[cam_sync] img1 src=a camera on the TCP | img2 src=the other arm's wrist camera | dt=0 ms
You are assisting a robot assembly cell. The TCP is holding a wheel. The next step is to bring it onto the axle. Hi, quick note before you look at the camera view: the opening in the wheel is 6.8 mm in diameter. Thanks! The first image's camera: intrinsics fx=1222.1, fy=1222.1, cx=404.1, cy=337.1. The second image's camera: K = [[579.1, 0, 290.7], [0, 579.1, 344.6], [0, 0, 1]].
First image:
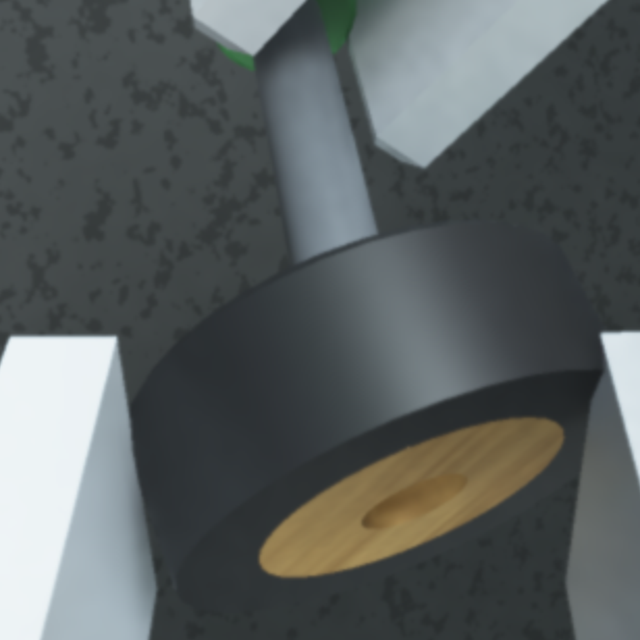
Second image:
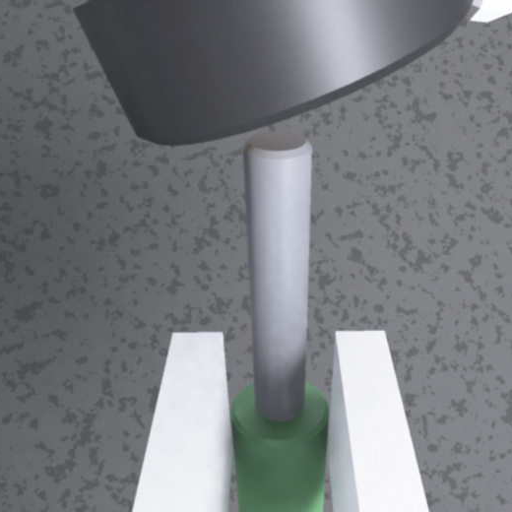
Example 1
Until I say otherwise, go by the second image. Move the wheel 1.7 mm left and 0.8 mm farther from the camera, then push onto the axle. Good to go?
Not yet. Tilt the wheel's rear end 20° right and 2° closer to the camera, pivoting on its leading end. Then make that move, and push it straight on.
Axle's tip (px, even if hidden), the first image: [345, 302]
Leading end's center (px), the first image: [350, 355]
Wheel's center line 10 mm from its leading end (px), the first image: [413, 498]
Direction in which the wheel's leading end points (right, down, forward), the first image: [-0.39, -0.83, 0.39]
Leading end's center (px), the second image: [296, 70]
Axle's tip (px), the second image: [277, 140]
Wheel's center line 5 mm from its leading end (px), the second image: [275, 6]
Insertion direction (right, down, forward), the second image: [-0.01, 0.78, 0.62]
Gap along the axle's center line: 6.2 mm
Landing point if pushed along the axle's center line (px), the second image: [295, 143]
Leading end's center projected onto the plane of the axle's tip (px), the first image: [335, 285]
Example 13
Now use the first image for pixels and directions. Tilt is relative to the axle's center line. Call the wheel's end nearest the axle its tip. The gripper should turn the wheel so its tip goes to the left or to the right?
So the tip goes to the right.
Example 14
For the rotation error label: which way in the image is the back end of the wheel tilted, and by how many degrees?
Right, 11°
